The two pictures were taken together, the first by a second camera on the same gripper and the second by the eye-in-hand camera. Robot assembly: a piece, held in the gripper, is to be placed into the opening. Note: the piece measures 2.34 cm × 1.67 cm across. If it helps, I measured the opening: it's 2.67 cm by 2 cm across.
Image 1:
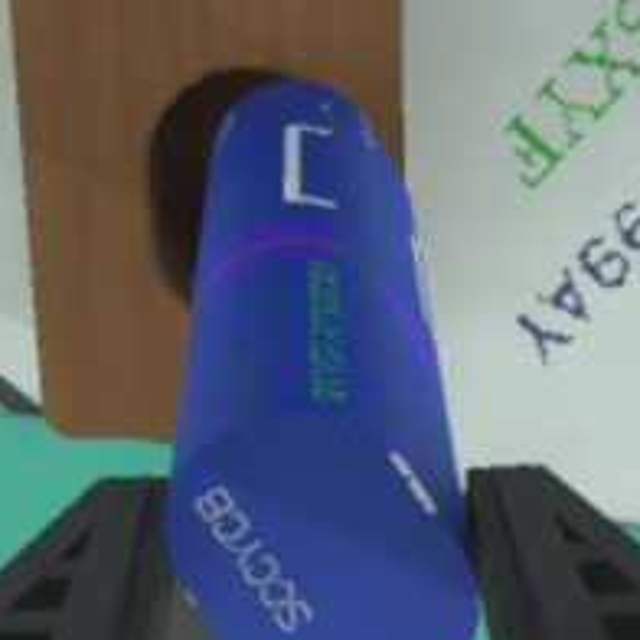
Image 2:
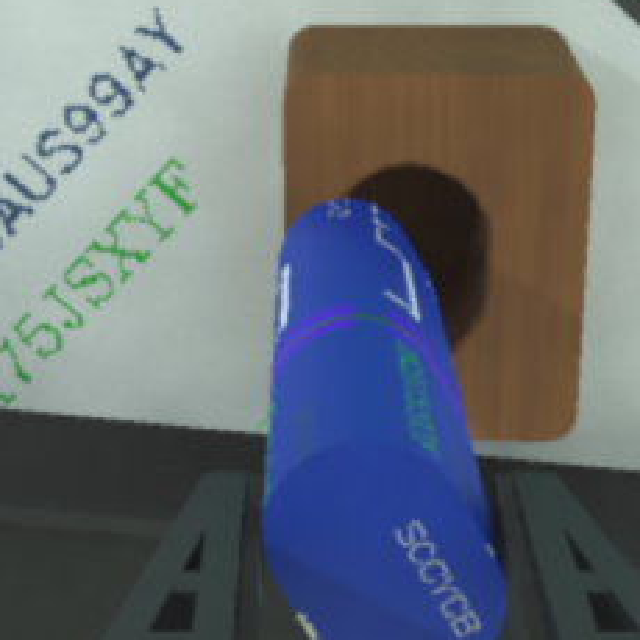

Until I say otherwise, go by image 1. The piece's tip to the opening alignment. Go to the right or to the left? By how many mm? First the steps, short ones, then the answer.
Tip at x=312, y=190, opening at x=248, y=200
Gap along the axis ≈ 2.8 mm
Pushed straight in, it lands at x=311, y=184
Its miss has a component of 63.7 px to the right
Scale that way ≈ 9.78 px/mm
Offset = 63.7 / 9.78 = 6.5 mm
Answer: left, 6.5 mm

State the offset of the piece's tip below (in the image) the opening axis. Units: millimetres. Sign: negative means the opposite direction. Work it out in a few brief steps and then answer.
Tip at x=312, y=190, opening at x=248, y=200
Gap along the axis ≈ 2.8 mm
Pushed straight in, it lands at x=311, y=184
Its miss has a component of 16.3 px toward the top of the picture
Scale that way ≈ 9.66 px/mm
Offset = 16.3 / 9.66 = 1.7 mm
Answer: -1.7

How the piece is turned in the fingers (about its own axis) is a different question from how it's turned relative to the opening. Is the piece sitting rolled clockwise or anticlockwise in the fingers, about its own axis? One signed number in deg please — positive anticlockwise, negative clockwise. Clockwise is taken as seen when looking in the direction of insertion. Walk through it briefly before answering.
Across its tip, its midline runs from x=242, y=232 to x=383, y=147
Square in the fingers, that would run from x=229, y=192 to x=395, y=187
So it's rolled about 30° anticlockwise
Answer: 30

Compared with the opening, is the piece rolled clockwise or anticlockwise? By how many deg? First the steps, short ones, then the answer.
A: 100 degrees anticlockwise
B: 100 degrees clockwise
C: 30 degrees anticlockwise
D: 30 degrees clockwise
Across its tip, its midline runs from x=242, y=232 to x=383, y=147
Matched to the opening, that would run from x=229, y=192 to x=395, y=187
So it's rolled about 30° anticlockwise
Answer: C

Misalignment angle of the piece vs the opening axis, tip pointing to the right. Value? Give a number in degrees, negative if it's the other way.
1
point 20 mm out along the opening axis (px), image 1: x=246, y=247
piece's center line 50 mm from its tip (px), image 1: x=317, y=374
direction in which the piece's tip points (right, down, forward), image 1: [0.00, -0.43, 0.90]
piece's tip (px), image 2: x=357, y=284
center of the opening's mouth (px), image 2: x=408, y=266
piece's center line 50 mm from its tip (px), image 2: x=370, y=422
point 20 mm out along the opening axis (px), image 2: x=415, y=324
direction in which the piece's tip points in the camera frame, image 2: [0.00, -0.30, 0.95]
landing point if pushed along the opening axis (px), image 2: x=357, y=277
